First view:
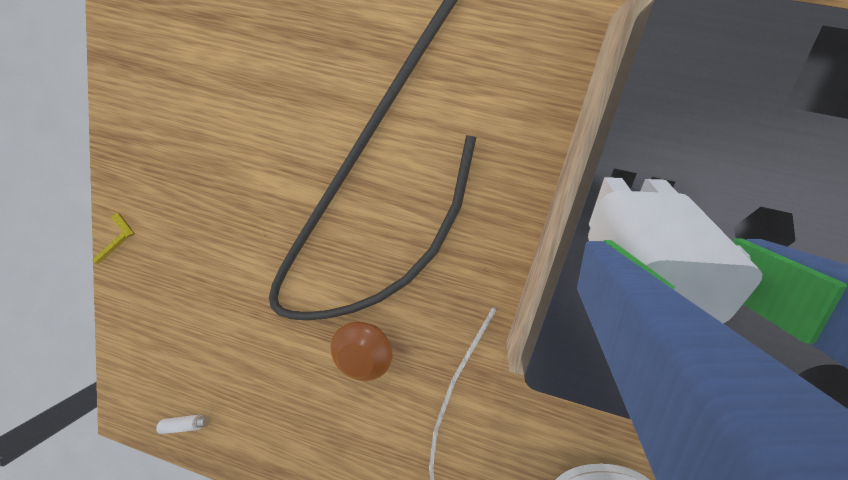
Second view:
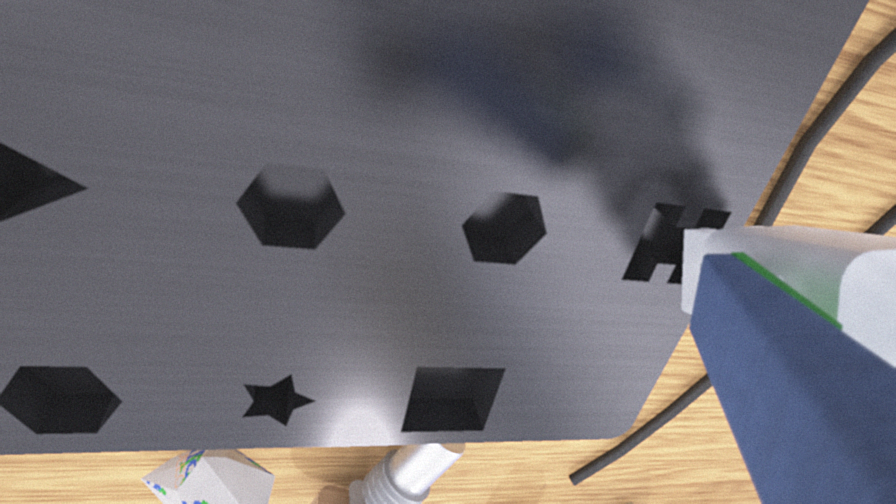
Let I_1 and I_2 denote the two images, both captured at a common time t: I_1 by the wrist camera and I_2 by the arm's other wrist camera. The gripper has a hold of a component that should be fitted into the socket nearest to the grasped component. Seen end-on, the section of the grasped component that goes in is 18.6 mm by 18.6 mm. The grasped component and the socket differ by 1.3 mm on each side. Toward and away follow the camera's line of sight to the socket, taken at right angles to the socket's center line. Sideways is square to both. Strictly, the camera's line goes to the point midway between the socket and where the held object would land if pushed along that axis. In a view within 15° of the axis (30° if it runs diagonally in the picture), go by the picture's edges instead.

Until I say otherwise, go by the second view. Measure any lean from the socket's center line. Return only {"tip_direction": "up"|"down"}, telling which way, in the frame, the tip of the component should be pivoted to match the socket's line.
{"tip_direction": "up"}
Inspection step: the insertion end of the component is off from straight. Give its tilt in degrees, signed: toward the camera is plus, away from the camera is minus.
-17°
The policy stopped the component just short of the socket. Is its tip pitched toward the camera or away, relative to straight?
Its tip is pitched away from the camera.
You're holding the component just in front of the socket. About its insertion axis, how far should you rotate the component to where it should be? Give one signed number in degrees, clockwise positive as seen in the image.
+10°
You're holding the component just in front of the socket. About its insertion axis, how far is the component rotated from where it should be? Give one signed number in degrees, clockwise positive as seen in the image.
-10°
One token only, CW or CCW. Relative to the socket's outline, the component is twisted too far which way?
CCW
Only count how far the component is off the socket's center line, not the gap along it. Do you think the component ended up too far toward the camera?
No
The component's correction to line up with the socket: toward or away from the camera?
Toward
